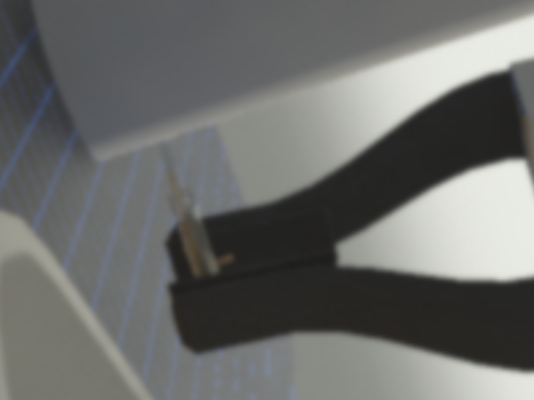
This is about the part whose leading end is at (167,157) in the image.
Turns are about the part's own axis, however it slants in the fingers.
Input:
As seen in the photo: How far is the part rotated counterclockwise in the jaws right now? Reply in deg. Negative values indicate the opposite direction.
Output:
+8
